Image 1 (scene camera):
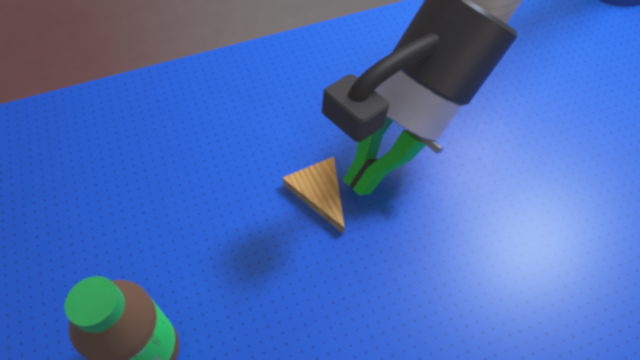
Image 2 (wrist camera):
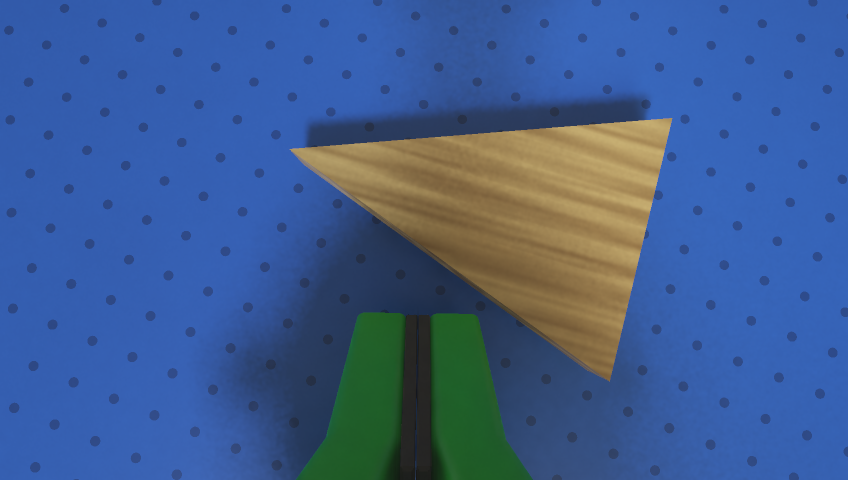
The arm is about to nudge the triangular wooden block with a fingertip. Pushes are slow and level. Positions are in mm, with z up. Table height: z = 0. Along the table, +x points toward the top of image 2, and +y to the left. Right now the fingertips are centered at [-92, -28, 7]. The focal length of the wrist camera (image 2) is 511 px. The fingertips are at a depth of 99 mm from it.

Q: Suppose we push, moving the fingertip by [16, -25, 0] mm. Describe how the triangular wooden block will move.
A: It slides, and turns counterclockwise by about 35° (seen from above).

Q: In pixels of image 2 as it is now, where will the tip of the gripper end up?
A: [544, 267]

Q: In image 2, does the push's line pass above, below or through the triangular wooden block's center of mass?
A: Below it

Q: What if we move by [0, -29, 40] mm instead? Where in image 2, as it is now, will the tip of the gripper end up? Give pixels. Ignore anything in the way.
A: [669, 395]

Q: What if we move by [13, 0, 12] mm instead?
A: [417, 284]
